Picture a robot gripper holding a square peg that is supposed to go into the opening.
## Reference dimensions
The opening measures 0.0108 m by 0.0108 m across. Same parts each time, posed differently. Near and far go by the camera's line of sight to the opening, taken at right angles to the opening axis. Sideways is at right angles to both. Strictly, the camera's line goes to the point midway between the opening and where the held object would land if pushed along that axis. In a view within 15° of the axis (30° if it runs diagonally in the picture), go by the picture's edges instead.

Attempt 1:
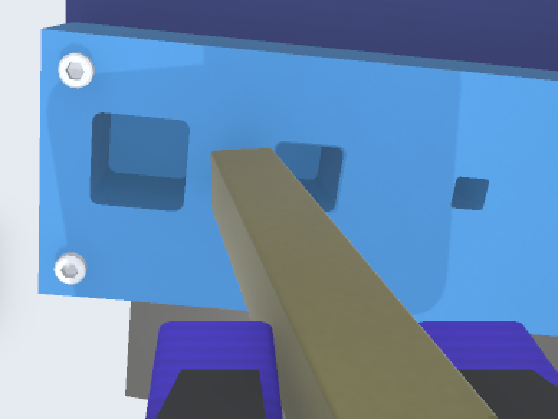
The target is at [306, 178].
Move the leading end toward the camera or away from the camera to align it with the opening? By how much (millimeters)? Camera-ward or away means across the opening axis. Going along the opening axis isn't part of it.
Away, 4.4 mm
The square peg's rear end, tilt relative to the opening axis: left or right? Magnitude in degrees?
Right, 7 deg
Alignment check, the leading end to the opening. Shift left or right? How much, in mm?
Right, 9.6 mm
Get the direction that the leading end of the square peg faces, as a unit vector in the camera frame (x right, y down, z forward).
[-0.15, -0.30, 0.94]

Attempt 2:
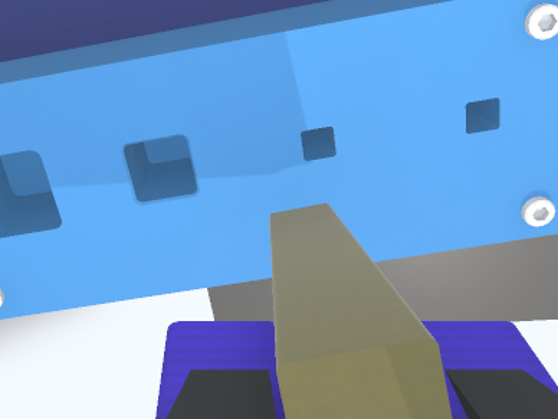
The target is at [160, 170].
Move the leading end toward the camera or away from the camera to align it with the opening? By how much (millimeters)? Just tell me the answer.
Toward, 7.5 mm
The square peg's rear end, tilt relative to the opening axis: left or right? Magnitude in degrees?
Left, 4 deg
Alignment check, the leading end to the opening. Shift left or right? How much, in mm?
Left, 23.2 mm
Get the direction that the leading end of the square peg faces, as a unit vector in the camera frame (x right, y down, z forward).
[0.07, -0.08, 0.99]

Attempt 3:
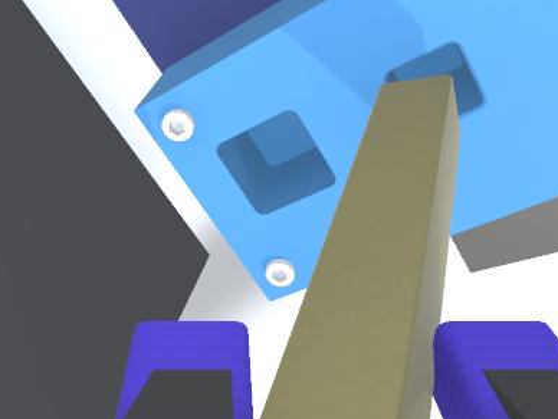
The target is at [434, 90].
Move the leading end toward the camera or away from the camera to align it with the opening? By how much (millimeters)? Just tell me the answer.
Toward, 0.1 mm
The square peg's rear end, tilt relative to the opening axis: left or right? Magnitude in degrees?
Left, 12 deg
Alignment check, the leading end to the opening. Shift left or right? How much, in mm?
Right, 2.6 mm
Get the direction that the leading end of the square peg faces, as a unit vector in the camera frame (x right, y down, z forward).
[0.36, -0.54, 0.76]

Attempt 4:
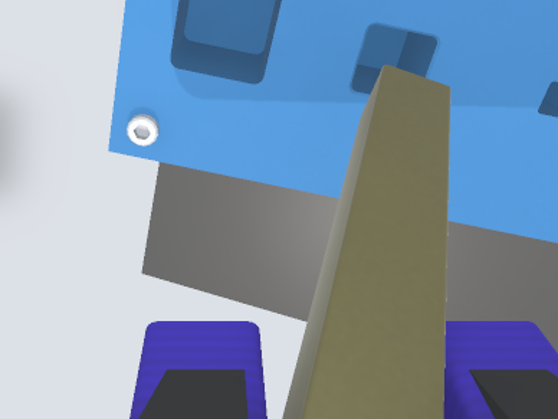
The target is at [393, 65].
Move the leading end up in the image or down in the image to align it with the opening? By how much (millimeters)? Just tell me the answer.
Up, 2.3 mm
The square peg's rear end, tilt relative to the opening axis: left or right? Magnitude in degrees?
Left, 14 deg
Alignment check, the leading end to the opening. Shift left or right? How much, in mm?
Right, 0.4 mm
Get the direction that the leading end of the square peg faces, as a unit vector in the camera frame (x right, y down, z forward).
[0.31, -0.56, 0.77]

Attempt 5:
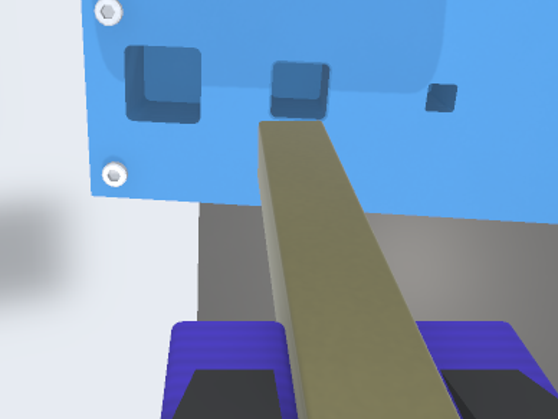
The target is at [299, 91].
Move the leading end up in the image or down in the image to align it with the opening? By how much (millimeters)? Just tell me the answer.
Up, 2.9 mm
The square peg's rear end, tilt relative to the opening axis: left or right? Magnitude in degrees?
Right, 5 deg
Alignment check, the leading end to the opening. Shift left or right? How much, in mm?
Right, 2.4 mm
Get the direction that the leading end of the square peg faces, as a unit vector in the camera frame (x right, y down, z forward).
[0.00, -0.41, 0.91]

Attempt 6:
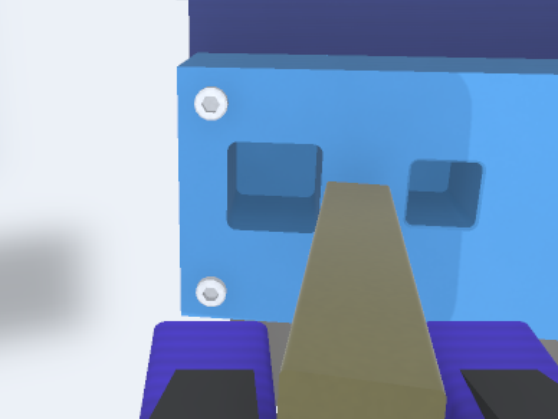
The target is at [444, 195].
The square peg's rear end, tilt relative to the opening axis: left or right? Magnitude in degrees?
Left, 2 deg
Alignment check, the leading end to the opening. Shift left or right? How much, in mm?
Right, 13.2 mm
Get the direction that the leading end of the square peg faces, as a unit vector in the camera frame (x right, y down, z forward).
[0.22, -0.17, 0.96]

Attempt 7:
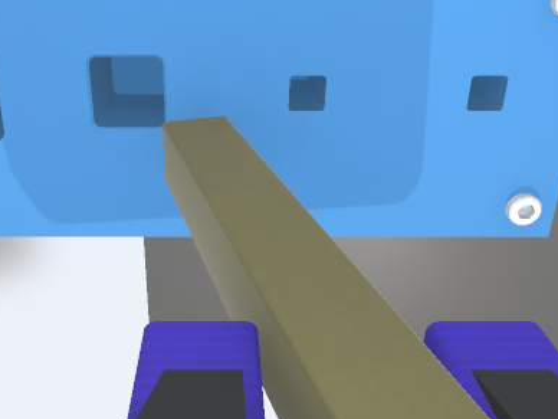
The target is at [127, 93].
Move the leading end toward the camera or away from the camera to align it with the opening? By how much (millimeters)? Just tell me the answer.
Toward, 3.8 mm
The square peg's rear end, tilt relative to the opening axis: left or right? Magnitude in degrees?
Right, 16 deg
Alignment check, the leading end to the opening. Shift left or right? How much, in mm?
Left, 11.9 mm
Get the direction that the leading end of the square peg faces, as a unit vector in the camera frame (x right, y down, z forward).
[-0.29, -0.41, 0.87]
